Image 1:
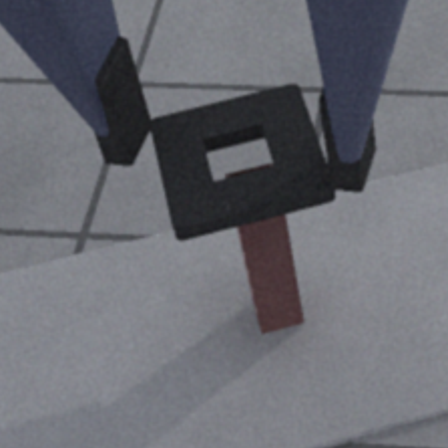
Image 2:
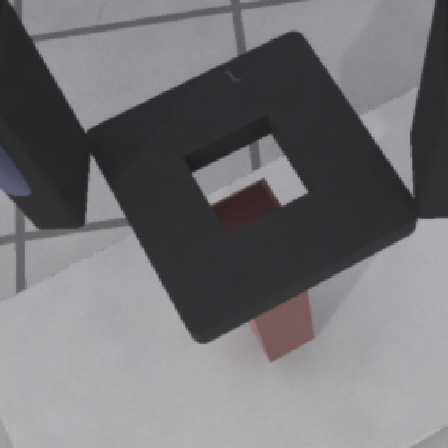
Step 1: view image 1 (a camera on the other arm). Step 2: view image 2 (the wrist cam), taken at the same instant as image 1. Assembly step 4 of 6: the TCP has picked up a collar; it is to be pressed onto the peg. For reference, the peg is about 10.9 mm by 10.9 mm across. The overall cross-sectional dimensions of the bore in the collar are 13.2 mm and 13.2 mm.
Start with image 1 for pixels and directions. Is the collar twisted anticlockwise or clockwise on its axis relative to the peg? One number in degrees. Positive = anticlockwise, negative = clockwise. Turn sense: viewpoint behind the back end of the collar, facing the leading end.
0
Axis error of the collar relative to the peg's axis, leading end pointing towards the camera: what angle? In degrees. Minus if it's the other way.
+2
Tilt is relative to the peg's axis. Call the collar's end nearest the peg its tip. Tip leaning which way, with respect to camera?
Toward the camera.
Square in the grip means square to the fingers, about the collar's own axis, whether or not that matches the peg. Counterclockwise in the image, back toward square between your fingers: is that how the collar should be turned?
No
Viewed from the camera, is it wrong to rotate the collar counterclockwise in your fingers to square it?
Yes
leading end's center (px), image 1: (241, 166)
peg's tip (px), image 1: (252, 182)
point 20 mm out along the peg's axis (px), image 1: (240, 118)
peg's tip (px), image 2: (248, 218)
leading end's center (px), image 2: (252, 189)
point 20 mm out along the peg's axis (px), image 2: (223, 132)
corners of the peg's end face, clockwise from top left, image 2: (207, 208), (260, 181), (289, 227), (235, 256)
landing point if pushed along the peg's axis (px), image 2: (257, 212)
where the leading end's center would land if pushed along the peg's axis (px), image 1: (245, 185)
